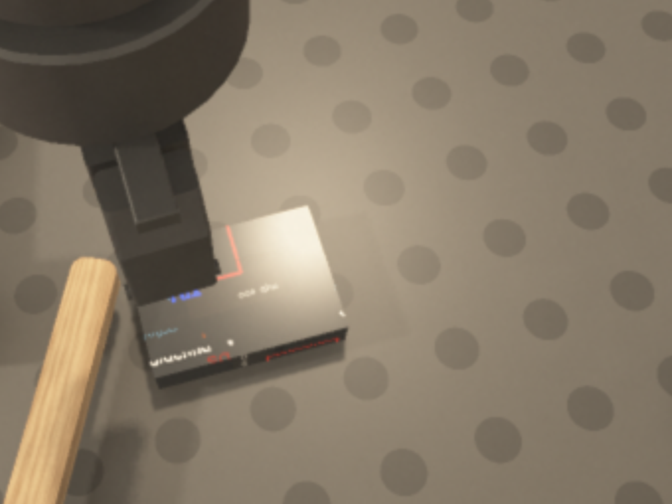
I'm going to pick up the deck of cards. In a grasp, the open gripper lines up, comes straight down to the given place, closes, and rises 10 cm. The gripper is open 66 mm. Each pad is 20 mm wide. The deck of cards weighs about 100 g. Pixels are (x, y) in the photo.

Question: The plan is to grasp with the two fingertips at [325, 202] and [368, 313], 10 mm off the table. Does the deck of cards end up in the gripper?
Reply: No
